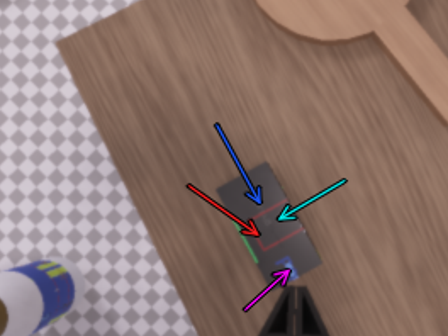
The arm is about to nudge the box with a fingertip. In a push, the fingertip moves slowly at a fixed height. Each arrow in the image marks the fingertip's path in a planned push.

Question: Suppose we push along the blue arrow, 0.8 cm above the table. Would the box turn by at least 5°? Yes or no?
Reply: No
